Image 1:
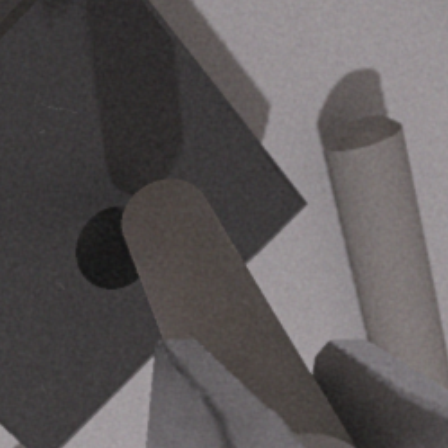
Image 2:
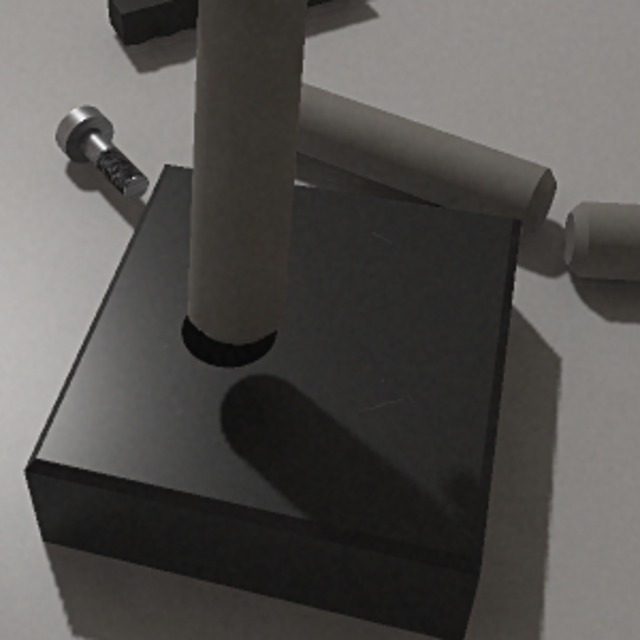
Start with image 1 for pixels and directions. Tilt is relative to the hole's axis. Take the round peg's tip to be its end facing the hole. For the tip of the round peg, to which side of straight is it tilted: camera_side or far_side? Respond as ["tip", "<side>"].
["tip", "far_side"]
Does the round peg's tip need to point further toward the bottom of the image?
Yes
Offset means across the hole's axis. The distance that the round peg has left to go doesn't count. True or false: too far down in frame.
False
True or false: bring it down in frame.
True
